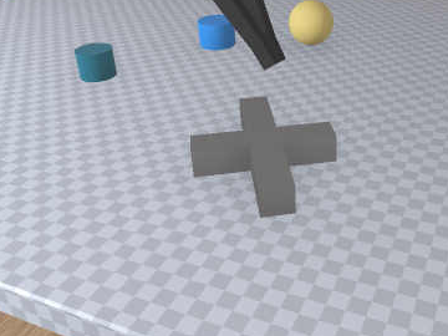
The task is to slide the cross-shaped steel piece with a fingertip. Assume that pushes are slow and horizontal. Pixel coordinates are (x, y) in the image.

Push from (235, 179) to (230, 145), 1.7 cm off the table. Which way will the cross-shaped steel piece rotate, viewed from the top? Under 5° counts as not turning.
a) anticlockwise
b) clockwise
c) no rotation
b

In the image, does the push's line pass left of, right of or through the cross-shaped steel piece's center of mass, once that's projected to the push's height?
Left of it

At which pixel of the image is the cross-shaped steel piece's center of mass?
(263, 148)

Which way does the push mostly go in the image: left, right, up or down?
up
